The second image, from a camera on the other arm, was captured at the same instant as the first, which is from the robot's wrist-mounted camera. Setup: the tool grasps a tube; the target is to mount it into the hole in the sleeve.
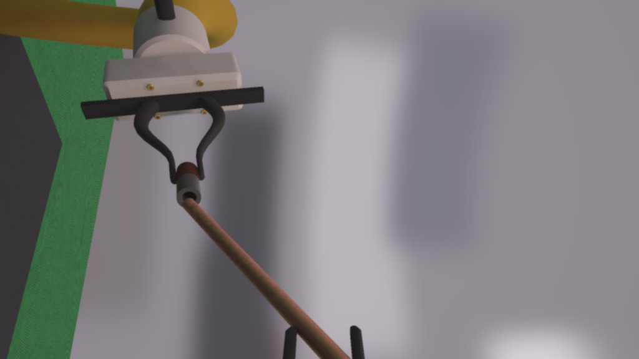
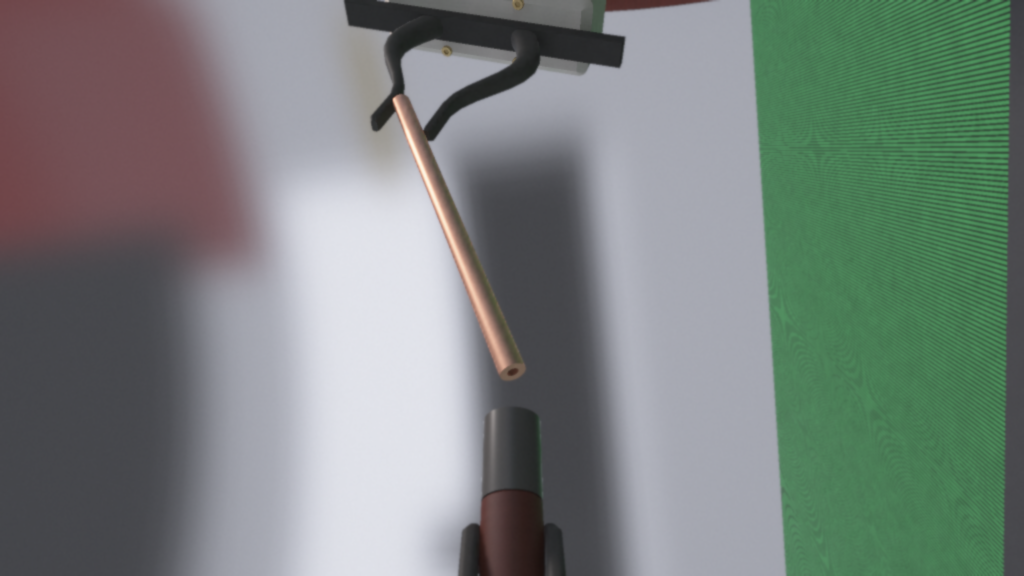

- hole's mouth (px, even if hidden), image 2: (512, 421)
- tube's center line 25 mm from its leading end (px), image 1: (207, 223)
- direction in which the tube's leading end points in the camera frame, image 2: [0.32, 0.70, -0.64]
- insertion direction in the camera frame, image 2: [0.00, 0.74, -0.68]
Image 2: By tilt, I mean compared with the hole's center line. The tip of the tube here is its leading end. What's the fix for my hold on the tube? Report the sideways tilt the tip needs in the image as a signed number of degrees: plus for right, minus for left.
-18.9°
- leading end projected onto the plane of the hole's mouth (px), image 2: (512, 415)
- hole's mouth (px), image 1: (188, 197)
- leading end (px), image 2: (512, 372)
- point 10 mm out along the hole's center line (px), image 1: (189, 206)
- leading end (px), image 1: (188, 203)
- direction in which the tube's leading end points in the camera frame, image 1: [-0.60, -0.34, 0.72]
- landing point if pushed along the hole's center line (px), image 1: (187, 193)
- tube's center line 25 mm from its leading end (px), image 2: (482, 298)
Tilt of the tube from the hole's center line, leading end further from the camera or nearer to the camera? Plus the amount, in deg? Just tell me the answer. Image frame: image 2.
further, 0.2°
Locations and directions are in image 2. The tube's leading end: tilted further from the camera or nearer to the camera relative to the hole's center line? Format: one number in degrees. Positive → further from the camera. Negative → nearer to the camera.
0.2
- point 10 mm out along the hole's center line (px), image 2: (512, 385)
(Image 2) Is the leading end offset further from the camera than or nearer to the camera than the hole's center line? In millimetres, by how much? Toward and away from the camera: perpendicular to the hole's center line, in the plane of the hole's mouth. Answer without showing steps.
nearer, 2.6 mm
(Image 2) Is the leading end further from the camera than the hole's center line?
no
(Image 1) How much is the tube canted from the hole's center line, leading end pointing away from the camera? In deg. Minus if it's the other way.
2.2
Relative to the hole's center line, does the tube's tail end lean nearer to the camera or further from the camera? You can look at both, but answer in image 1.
nearer
